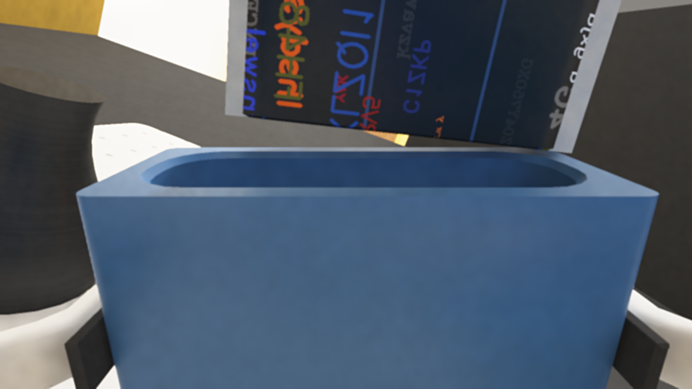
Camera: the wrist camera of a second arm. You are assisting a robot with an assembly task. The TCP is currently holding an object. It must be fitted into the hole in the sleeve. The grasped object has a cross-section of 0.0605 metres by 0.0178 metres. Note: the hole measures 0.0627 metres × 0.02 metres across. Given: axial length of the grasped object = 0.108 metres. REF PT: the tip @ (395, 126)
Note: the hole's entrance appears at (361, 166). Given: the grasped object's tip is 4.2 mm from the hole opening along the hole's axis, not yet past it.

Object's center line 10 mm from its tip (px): (405, 70)
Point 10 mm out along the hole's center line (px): (362, 100)
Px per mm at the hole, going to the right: 6.4
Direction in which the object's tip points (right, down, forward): [-0.13, 0.94, 0.32]
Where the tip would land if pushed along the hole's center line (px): (394, 148)
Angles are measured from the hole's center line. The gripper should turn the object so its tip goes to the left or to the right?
So the tip goes to the right.
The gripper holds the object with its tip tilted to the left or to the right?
The tip is tilted to the left.
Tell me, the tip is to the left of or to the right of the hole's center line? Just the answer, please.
Right
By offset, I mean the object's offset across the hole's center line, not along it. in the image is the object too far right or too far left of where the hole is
too far right
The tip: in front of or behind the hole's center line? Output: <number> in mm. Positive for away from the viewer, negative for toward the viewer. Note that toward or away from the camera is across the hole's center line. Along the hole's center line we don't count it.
13.9
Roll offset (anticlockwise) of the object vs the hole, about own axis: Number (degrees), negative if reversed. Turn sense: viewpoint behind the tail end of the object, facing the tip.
6.2
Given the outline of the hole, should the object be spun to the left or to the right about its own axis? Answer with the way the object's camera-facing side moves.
Left
